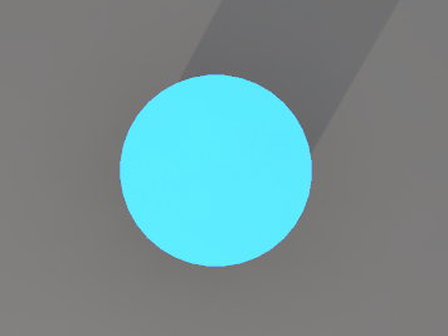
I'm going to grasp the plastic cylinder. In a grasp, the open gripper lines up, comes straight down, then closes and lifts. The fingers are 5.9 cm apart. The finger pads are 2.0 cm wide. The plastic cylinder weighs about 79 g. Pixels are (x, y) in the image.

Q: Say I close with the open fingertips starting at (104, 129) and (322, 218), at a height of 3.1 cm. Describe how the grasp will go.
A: It's held firmly, and lifts cleanly.
